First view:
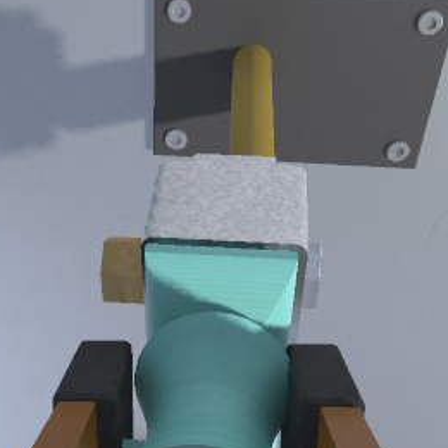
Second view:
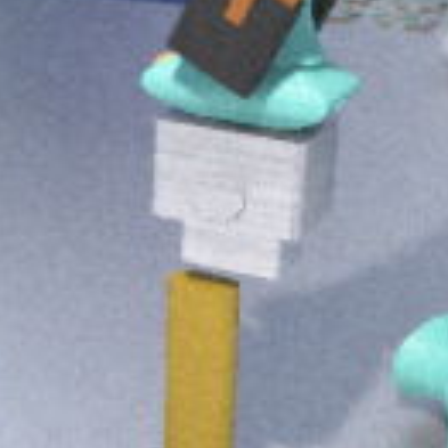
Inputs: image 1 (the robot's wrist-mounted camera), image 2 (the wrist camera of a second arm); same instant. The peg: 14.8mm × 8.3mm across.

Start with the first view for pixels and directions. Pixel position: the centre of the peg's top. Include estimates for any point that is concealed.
(250, 222)

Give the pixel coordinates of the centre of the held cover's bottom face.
(232, 207)

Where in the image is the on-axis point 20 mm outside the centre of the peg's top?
(250, 296)

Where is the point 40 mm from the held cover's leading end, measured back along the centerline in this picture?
(215, 381)

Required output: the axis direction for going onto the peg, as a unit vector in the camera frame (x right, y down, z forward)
[0.07, -0.72, 0.70]

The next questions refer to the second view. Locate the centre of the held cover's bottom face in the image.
(240, 260)

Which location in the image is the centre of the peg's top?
(203, 281)

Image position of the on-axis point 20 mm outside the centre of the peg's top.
(206, 185)

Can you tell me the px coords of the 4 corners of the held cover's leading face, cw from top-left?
(179, 261), (207, 239), (301, 258), (276, 281)

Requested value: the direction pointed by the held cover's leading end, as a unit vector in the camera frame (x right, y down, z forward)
[-0.05, 0.93, 0.36]

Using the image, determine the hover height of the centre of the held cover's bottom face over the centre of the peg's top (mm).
4.6 mm

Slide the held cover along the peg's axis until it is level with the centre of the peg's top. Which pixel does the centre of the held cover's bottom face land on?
(240, 281)

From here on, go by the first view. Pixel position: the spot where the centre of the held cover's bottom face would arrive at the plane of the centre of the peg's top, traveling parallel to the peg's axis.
(233, 191)

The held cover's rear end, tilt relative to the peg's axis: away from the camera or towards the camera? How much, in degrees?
Towards, 0.1°

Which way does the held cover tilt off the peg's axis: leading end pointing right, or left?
Right

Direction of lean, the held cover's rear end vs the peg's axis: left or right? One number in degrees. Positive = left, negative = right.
+2.3

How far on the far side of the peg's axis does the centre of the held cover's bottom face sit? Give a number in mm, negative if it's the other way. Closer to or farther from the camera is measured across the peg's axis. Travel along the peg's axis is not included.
-6.4

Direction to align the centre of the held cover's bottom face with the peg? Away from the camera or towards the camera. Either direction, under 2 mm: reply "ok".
Away

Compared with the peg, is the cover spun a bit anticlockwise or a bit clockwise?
anticlockwise

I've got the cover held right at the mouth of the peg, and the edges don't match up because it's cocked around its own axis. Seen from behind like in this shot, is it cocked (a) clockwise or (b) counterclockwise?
b
